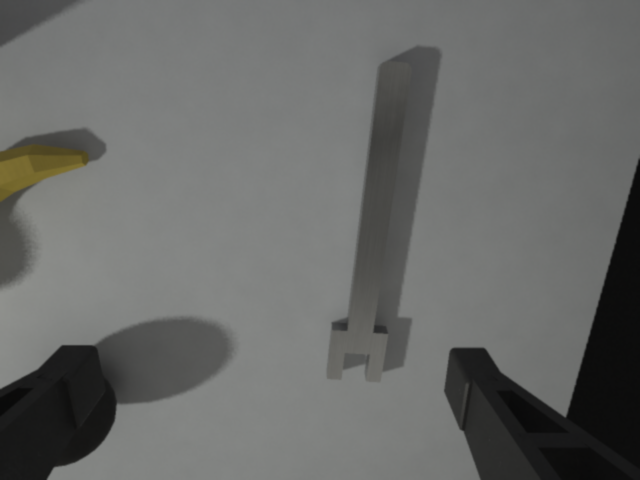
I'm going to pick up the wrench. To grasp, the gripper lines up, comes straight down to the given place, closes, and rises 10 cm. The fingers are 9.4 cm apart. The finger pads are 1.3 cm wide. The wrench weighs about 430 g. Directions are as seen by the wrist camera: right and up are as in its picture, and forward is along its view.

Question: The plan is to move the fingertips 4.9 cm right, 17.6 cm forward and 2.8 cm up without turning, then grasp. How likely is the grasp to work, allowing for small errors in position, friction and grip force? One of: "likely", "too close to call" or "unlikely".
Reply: likely

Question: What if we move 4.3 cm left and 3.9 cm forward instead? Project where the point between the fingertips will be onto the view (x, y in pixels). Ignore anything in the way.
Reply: [169, 336]

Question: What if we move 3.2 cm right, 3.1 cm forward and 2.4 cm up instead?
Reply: [376, 272]

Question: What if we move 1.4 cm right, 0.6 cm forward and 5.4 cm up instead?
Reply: [324, 176]

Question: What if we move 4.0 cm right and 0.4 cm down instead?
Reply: [422, 385]

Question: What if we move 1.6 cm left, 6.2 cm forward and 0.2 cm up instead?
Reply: [252, 318]

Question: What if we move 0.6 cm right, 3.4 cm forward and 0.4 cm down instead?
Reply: [303, 351]

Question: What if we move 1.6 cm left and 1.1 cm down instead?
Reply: [215, 411]
